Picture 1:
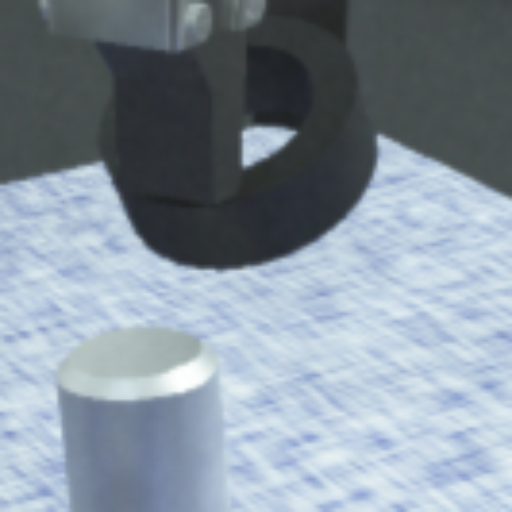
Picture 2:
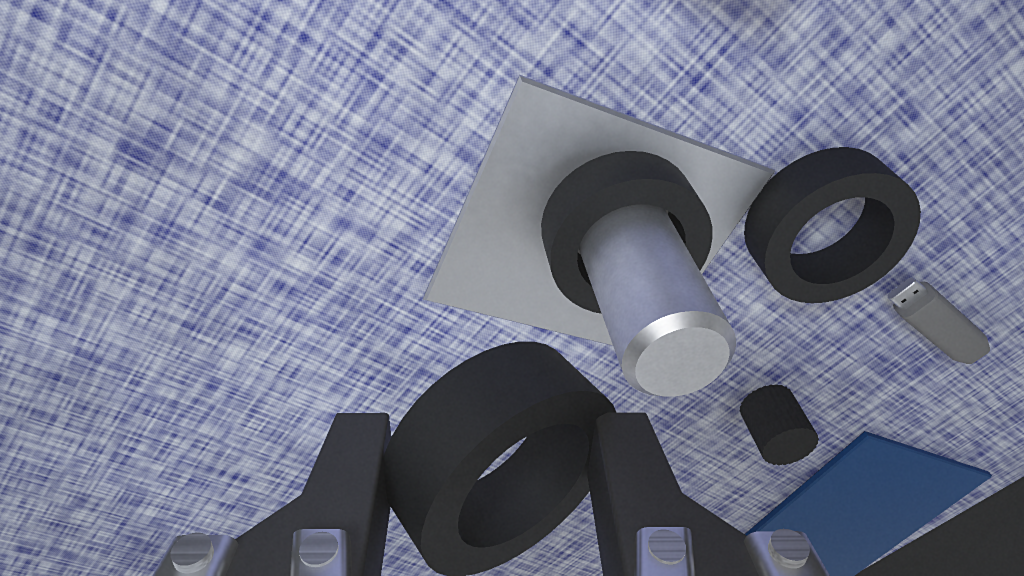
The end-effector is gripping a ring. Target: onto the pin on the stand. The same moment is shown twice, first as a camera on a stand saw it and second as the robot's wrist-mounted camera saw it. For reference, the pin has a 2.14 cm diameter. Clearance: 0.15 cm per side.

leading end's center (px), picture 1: (251, 173)
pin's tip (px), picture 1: (135, 352)
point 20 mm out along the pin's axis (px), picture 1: (121, 206)
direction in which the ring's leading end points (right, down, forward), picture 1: [0.29, 0.60, 0.74]
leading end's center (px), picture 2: (481, 432)
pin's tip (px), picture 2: (682, 363)
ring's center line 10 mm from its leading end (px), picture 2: (516, 474)
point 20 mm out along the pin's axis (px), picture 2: (722, 451)
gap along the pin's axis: 11.5 mm
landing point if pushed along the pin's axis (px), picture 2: (475, 381)
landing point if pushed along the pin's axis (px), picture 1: (256, 251)

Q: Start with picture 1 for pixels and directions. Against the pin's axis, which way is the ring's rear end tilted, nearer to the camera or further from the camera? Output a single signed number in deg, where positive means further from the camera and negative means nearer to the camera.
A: -25

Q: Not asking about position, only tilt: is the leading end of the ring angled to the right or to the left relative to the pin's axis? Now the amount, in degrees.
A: right, 13°

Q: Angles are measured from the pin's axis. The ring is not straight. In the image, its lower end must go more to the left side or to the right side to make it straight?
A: left

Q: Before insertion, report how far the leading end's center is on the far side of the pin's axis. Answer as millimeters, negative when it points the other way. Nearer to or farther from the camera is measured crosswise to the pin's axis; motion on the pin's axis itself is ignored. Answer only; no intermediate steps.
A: 33.5

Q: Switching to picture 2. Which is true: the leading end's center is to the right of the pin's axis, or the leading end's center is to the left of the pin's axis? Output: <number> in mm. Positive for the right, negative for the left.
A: -36.5

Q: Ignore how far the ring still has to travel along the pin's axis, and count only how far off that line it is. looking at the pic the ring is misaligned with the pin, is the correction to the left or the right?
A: to the right
